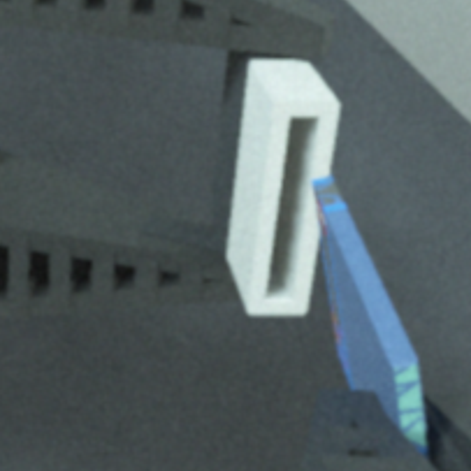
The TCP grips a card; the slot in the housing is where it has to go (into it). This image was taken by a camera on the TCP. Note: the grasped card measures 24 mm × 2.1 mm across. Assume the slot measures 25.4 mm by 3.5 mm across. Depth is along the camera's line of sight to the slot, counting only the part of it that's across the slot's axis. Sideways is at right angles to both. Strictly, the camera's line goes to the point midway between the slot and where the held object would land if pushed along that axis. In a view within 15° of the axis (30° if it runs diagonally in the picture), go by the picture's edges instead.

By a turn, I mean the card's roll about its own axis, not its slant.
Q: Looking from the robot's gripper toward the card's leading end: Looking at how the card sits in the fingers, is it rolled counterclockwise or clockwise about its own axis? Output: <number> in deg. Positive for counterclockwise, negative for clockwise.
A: 16
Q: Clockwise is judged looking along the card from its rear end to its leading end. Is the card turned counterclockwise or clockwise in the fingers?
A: Counterclockwise
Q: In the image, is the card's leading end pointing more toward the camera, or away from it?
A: Away
